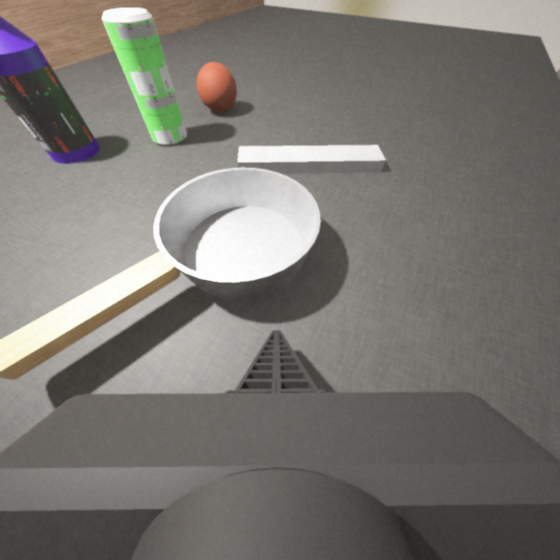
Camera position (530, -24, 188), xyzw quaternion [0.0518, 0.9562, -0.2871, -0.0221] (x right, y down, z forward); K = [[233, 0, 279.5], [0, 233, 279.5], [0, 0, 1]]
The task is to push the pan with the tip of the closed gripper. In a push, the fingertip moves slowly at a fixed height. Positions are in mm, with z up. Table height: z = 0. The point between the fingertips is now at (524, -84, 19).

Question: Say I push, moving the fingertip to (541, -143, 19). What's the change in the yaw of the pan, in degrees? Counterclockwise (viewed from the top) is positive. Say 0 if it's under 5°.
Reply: 0

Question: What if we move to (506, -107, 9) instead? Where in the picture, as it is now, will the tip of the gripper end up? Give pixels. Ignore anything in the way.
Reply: (294, 313)

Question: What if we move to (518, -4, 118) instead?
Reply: (344, 539)

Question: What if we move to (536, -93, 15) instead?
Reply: (259, 329)
